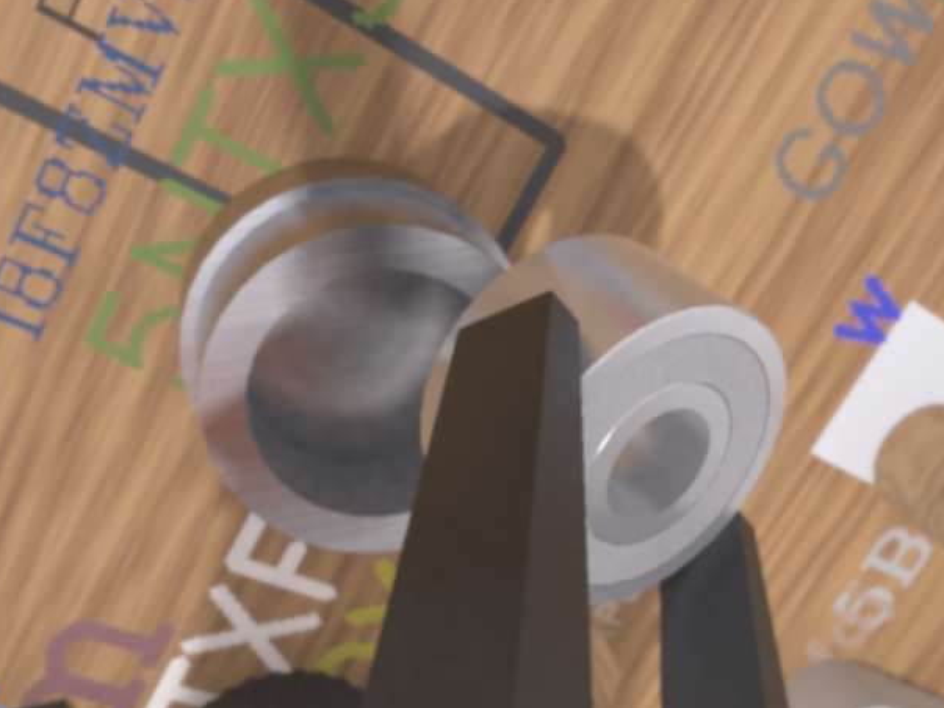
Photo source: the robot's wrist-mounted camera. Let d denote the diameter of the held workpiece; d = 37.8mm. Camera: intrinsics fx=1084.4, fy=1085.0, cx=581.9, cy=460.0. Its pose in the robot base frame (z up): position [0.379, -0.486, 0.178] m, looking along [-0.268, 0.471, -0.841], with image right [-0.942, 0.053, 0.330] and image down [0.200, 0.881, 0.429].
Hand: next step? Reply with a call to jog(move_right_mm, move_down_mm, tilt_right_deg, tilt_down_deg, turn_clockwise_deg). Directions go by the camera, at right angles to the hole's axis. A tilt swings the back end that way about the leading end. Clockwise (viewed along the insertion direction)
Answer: jog(-16.8, 11.7, -17, -10, 0)
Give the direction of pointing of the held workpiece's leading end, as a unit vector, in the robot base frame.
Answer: [0.28, -0.19, -0.94]
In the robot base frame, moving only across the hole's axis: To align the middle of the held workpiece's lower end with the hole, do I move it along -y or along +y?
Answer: +y
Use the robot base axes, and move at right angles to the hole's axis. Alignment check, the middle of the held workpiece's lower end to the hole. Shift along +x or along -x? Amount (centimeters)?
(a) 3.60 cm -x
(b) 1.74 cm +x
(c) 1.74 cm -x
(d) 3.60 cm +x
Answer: b
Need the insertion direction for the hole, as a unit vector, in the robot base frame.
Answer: [0.00, 0.00, -1.00]
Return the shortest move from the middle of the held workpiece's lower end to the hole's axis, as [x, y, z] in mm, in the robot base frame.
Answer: [17.4, 10.8, 0.0]
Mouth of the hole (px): (385, 399)
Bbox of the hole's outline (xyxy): [245, 269, 513, 516]
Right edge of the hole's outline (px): (513, 382)
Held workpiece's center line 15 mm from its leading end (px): (638, 448)
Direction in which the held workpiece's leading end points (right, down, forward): [-0.58, -0.52, 0.62]
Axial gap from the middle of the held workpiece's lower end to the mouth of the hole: 2.93 cm
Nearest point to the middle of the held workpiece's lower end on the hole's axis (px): (428, 492)
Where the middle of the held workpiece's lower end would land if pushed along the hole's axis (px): (496, 307)
